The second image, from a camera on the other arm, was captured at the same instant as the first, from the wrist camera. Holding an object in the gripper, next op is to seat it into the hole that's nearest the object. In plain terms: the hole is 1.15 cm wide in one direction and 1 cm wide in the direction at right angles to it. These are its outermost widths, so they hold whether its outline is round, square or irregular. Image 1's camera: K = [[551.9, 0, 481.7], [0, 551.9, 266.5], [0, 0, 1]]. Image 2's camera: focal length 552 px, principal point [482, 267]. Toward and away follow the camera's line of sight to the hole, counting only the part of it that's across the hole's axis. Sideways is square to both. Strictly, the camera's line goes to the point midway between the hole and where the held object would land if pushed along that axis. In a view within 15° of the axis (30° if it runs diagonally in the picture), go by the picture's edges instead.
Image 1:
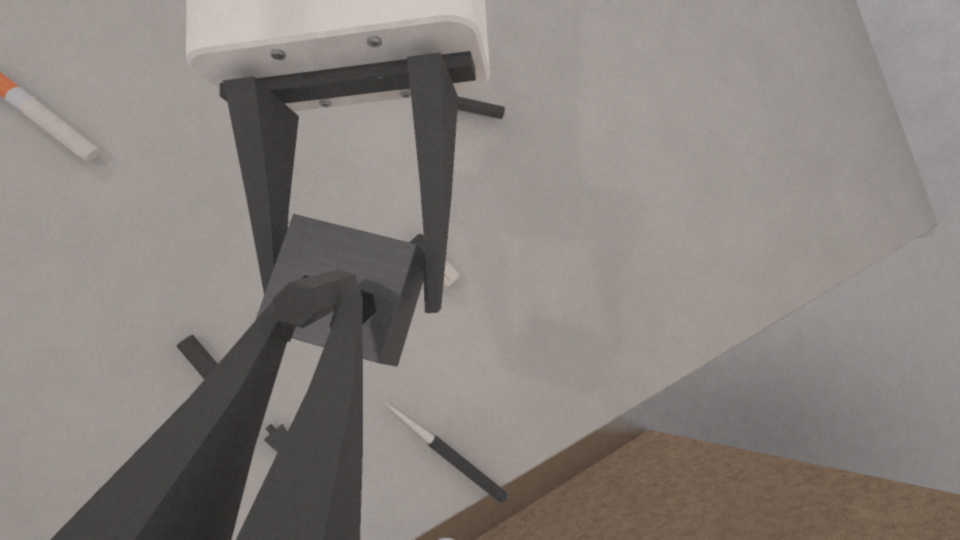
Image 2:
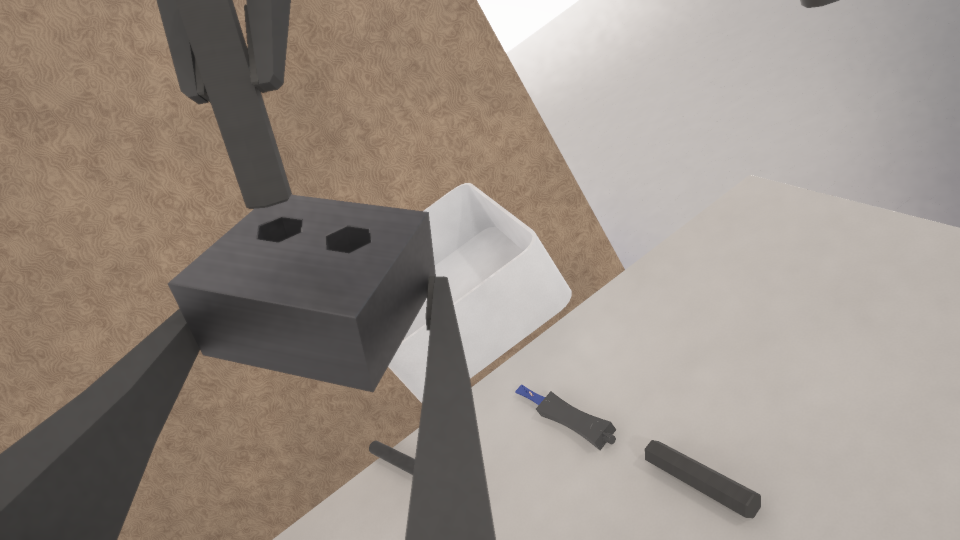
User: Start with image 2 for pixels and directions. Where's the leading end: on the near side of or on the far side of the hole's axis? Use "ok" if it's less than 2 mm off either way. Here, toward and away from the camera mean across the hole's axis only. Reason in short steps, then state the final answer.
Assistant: Image 2: leading end at [270, 202], hole at [280, 228]
Image 1: leading end at [343, 286], hole at [359, 306]
Let g be the gap along the axis, d the offset away from image 2's camera, and s the offset to the right in image 2
s ≈ -0.3 mm
In image 2 it looks 6.0 mm out along the axis: 0.86 g + 0.5 d = 6.0
In image 1 it looks 6.8 mm out along the axis: 0.35 g - 0.72 d + 0.6 s = 6.8
Solving: g = 9.8 mm, d = -4.9 mm
Answer: Near side
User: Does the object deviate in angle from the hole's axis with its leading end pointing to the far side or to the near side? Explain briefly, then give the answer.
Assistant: If it were straight, the object would be seen about 62° from end-on
It's seen about 80° from end-on
Its tail end leans 80 - 62 = 18° to the far side, so its leading end points to the near side
Answer: Near side
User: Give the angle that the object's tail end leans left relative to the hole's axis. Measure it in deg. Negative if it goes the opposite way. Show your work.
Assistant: Leading end at [270, 202]
30 mm back along its center line: [224, 59]
If it were straight, that would be at [226, 64]
The difference has a component of 1.5 px left
At about 5.5 px/mm, that's 1.5 / 5.5 = 0.3 mm
Its tail end leans asin(0.3 / 30) = 1° that way, so its leading end points right
Answer: +1
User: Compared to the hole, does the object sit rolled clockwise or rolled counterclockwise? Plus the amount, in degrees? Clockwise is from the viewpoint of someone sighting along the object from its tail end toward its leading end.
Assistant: 0°
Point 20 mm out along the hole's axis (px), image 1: [336, 295]
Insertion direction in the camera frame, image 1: [0.11, 0.22, 0.97]
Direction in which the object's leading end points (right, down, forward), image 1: [-0.04, -0.05, 1.00]
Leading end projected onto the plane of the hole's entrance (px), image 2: [281, 239]
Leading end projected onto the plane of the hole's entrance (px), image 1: [354, 292]
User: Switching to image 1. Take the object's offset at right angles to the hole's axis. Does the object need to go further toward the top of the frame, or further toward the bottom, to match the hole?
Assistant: Further toward the bottom
